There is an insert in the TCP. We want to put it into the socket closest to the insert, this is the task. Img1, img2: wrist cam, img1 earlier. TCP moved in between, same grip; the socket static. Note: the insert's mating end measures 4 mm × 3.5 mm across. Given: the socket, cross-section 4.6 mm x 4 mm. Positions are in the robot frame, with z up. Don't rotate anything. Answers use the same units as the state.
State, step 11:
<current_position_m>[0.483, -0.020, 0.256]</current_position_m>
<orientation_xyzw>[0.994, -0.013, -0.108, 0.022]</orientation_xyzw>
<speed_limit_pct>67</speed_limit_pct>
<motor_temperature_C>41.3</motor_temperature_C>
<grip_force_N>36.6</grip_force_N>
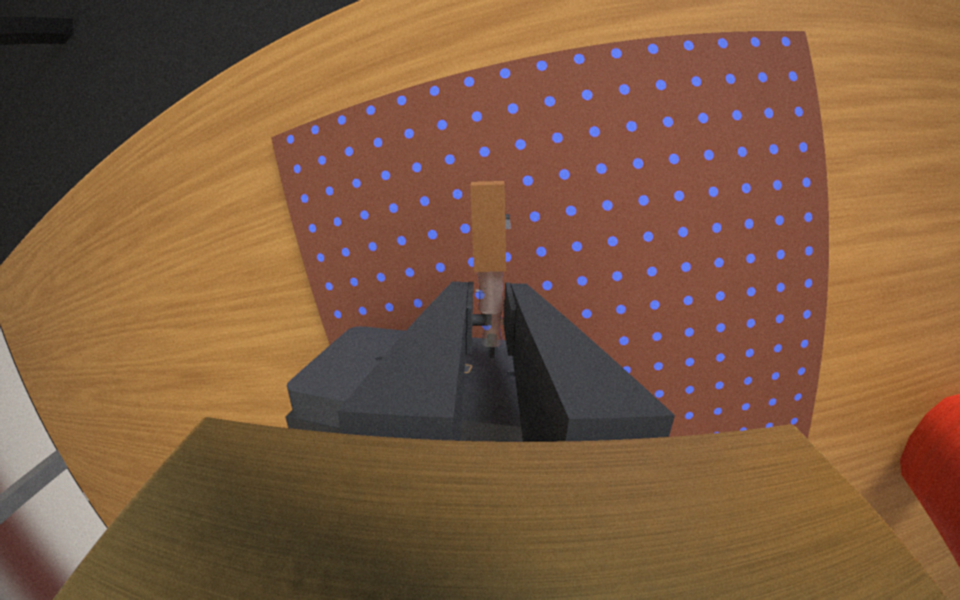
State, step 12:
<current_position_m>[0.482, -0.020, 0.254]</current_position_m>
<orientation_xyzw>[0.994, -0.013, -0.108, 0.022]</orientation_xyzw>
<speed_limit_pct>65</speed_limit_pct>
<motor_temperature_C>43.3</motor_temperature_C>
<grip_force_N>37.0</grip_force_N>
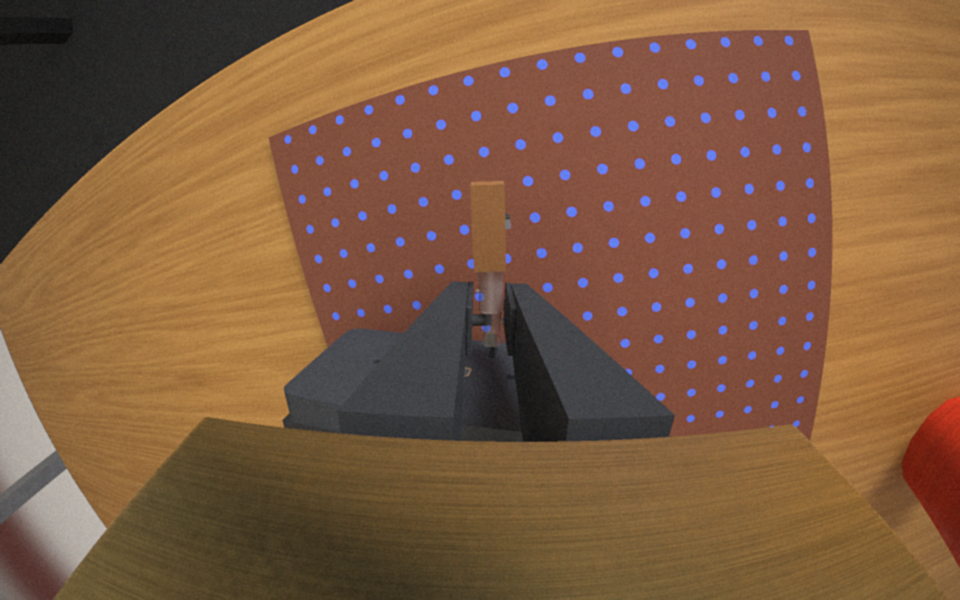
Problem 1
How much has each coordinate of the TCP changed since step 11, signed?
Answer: [-0.001, 0.000, -0.002]
